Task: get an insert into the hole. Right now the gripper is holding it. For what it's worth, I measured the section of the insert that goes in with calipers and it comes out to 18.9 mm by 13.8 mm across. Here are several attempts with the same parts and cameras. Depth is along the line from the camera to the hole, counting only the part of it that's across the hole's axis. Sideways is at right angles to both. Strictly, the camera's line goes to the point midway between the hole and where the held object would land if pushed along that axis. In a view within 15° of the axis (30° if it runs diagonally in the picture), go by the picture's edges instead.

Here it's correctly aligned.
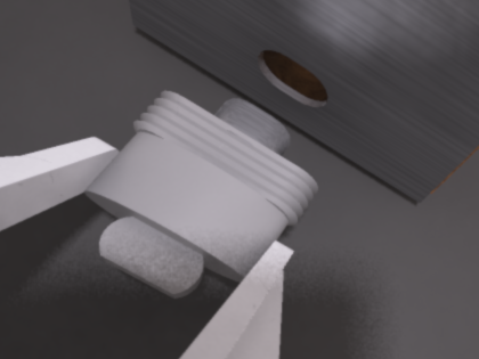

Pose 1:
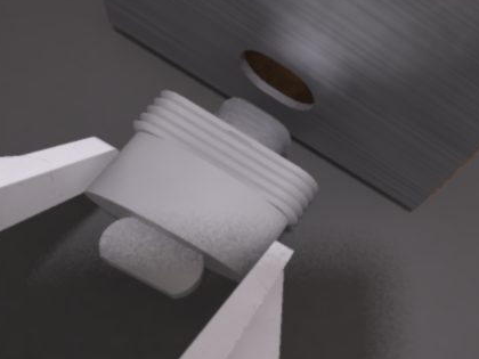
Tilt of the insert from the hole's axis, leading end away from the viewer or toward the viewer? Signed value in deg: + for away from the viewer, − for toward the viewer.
0.0
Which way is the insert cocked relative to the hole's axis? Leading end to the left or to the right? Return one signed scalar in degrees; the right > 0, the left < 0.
0.0
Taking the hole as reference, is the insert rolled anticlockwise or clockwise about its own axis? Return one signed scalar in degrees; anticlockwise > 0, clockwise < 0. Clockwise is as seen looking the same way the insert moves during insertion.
0.0
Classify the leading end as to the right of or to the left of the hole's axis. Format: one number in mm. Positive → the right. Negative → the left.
2.7
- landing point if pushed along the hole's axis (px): (279, 96)
